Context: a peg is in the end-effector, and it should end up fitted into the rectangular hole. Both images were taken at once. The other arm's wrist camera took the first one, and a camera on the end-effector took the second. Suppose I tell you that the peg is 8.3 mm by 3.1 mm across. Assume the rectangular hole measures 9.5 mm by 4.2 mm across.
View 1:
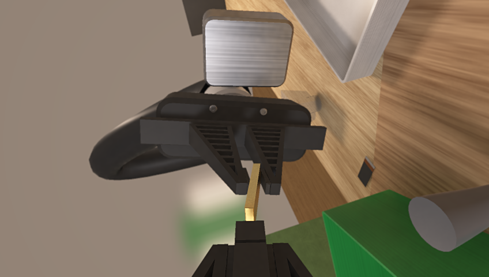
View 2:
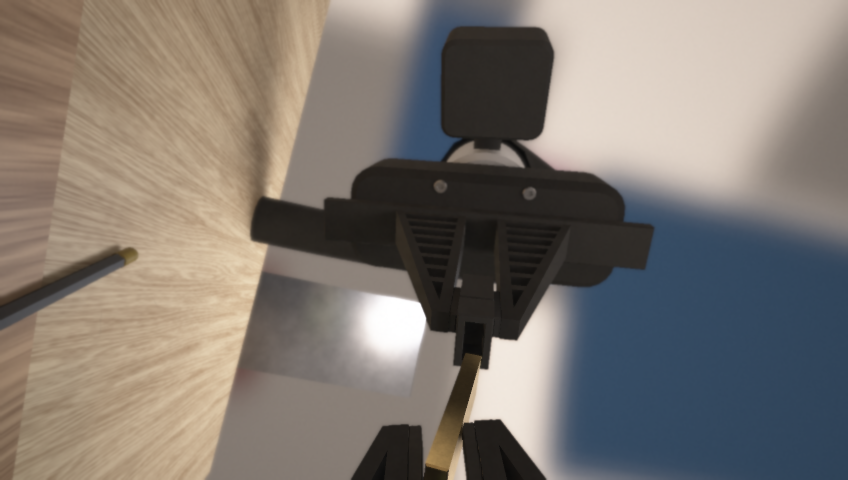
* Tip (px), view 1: (249, 218)
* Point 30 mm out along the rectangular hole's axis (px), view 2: (466, 444)
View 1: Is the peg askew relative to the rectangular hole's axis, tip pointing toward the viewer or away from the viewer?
Away
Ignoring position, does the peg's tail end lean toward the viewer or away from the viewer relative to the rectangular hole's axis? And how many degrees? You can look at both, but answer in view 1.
Toward, 4 deg
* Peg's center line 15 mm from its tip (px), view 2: (456, 419)
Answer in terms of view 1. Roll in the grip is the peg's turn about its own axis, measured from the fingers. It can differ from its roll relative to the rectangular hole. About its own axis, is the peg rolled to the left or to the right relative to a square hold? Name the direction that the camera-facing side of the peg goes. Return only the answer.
Left
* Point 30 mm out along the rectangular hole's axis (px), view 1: (249, 188)
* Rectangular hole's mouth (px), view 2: (473, 342)
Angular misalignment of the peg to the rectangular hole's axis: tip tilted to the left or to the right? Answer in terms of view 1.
Left
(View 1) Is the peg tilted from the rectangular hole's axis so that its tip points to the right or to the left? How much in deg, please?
Left, 7 deg
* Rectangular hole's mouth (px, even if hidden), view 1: (250, 239)
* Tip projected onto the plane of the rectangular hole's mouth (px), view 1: (250, 240)
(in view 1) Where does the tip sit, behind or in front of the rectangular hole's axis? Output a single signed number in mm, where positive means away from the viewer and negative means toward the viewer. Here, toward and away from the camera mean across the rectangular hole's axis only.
0.4
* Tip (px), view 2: (471, 373)
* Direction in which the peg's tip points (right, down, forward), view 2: [0.25, -0.22, 0.94]
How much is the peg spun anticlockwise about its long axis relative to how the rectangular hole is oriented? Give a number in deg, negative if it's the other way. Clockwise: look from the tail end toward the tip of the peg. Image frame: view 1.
-2
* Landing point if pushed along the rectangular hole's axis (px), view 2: (472, 344)
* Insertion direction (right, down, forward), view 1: [0.00, 0.31, -0.95]
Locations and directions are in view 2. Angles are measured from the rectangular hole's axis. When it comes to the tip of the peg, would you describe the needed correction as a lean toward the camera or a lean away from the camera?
Toward
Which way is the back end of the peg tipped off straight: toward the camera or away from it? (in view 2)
The back end is tipped toward the camera.
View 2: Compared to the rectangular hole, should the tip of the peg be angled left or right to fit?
Left.
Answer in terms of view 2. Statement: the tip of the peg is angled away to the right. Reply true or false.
true
